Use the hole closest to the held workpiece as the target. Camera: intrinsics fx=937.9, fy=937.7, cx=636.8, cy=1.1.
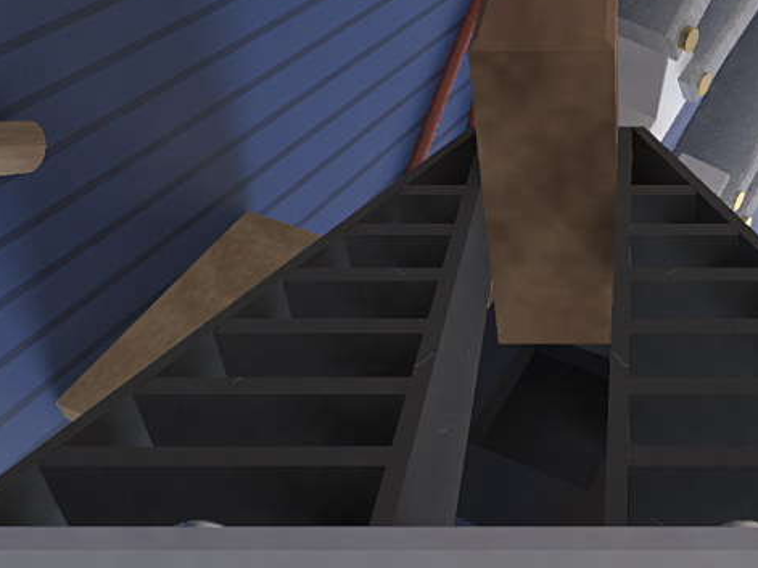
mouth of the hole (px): x=557, y=404
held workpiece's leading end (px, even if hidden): x=563, y=302
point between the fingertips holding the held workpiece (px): x=559, y=166
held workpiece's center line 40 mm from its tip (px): x=549, y=61
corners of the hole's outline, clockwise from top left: x=530, y=330, x=645, y=370, x=589, y=491, x=464, y=440
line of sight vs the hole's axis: 33°
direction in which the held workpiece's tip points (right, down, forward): [0.00, 0.87, 0.50]
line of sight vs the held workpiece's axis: 43°
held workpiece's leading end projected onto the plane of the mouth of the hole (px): x=580, y=422
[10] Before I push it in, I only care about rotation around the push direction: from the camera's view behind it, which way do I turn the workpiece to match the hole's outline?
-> Clockwise
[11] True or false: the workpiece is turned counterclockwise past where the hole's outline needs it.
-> True
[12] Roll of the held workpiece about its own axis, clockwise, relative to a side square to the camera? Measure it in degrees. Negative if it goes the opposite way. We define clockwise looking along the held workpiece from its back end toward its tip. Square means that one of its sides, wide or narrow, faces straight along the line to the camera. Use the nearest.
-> 6
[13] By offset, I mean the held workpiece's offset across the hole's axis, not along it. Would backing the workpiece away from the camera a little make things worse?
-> No
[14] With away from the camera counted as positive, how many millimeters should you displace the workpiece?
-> 3.8 mm
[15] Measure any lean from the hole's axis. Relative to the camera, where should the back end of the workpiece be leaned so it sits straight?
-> Toward the camera
